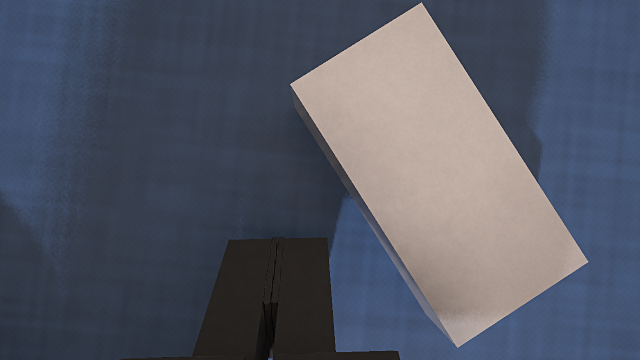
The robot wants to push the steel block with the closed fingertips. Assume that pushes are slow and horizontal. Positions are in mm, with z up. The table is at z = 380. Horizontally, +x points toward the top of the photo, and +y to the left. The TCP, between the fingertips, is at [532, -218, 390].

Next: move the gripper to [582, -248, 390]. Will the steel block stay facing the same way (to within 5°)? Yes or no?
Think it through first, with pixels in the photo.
The push goes from [280, 262] to [378, 94].
In the photo, it goes mostly up.
The center of mass is at [423, 175].
The push's line passes left of the center of mass.
Pushing up, left of the center of mass, turns it clockwise.
Answer: No

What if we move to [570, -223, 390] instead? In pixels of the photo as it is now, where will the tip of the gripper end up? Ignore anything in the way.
[294, 134]

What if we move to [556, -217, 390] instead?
[274, 181]
